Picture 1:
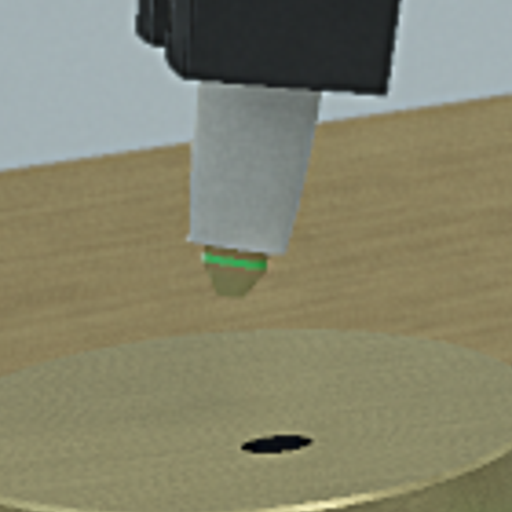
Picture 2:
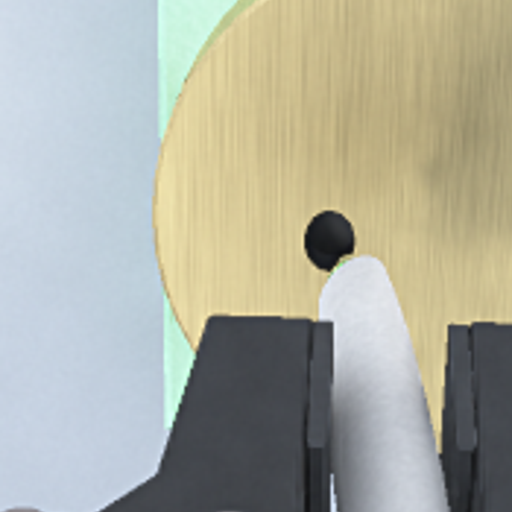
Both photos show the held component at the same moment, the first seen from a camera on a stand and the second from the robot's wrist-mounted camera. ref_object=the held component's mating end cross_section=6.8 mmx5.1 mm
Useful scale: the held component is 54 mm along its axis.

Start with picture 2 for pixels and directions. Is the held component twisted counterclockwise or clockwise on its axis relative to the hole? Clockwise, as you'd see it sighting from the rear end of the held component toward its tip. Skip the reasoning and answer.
clockwise
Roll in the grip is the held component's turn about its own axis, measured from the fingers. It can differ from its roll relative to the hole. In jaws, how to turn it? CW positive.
-22°
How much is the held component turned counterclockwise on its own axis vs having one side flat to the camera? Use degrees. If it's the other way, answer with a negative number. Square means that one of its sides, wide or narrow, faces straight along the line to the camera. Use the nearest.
-31
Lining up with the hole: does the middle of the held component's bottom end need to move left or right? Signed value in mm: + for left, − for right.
2.1
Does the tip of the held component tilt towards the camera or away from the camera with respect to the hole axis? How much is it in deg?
towards, 13 deg
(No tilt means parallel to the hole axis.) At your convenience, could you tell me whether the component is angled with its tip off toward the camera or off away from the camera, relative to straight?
Toward
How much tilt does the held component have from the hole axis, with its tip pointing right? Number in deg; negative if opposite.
-8
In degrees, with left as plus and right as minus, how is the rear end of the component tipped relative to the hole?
-8°
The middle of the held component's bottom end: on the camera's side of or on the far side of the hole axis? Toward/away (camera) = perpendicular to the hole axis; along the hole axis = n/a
camera's side
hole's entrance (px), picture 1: (276, 444)
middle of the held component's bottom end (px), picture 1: (230, 296)
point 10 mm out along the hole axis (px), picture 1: (271, 354)
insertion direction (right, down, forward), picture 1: [0.03, 0.98, 0.19]
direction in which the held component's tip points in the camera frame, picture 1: [-0.14, 0.99, 0.00]
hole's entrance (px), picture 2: (329, 241)
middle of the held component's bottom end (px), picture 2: (347, 265)
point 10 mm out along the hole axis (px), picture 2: (327, 274)
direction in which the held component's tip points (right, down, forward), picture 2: [-0.13, -0.59, 0.80]
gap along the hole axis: 16.2 mm
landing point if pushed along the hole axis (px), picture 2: (349, 212)
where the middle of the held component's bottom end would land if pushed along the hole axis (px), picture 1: (238, 442)
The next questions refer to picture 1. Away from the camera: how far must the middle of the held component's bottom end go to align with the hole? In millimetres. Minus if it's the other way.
-1.6
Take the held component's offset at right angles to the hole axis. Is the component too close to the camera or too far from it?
Too far
